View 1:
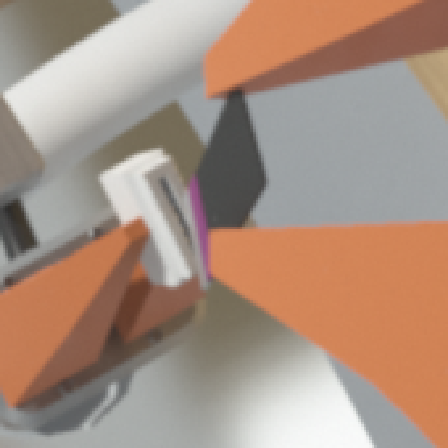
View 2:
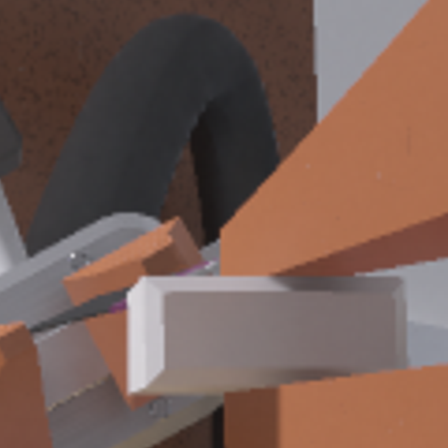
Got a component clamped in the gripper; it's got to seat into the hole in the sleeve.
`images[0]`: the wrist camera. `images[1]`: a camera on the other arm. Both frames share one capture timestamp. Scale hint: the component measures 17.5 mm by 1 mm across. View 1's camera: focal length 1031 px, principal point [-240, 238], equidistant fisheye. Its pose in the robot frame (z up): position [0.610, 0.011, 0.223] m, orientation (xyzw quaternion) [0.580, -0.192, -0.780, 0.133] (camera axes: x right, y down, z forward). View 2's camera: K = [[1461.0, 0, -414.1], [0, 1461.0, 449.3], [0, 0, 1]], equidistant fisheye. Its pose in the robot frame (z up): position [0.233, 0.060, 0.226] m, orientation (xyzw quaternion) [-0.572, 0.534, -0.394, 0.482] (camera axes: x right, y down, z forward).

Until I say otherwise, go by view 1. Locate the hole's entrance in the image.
[181, 217]
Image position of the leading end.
[195, 243]
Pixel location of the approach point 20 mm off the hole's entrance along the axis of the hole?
[220, 215]
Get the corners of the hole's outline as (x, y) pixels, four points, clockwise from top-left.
[159, 179], [165, 176], [202, 253], [196, 257]
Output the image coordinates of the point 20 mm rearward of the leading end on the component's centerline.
[220, 193]
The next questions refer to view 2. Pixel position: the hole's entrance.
[239, 347]
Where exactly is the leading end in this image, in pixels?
[195, 277]
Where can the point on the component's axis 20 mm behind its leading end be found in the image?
[121, 298]
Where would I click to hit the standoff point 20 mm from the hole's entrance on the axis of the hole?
[212, 358]
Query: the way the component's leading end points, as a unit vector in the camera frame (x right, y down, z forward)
[0.17, -0.05, -0.98]
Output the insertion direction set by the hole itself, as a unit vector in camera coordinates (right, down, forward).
[-0.27, 0.00, -0.96]
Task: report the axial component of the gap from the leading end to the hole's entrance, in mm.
32.0
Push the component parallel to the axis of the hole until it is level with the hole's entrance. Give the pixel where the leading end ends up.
[234, 244]
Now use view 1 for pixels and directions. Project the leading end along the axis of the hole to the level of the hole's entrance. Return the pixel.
[134, 242]
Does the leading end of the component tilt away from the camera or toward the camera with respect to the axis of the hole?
away
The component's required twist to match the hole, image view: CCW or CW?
CCW
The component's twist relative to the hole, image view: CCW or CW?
CW
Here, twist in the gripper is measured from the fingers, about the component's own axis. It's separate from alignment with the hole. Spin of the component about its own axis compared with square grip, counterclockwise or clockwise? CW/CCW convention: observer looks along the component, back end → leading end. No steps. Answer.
counterclockwise
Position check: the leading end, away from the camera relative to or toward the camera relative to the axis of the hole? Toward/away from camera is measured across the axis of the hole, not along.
toward
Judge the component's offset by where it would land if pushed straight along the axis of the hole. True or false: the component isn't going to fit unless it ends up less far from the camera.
False
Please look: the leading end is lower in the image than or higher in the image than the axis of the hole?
lower
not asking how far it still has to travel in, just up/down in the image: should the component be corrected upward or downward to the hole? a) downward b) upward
b
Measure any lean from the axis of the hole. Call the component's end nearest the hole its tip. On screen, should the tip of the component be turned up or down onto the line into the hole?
up
